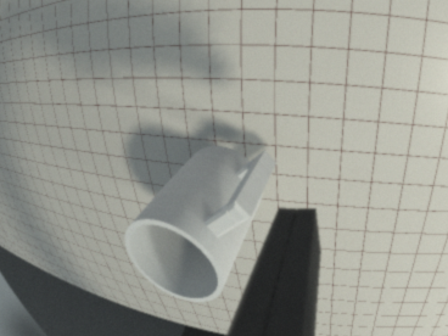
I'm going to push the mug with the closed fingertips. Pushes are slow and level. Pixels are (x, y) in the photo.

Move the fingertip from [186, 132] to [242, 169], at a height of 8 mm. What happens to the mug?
It slides, and turns clockwise by about 40° (seen from above).
